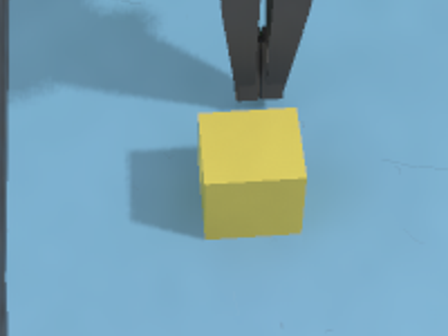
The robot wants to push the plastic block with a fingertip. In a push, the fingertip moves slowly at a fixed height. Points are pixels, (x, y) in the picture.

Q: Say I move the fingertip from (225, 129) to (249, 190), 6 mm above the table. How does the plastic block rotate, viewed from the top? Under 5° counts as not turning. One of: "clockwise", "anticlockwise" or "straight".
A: straight
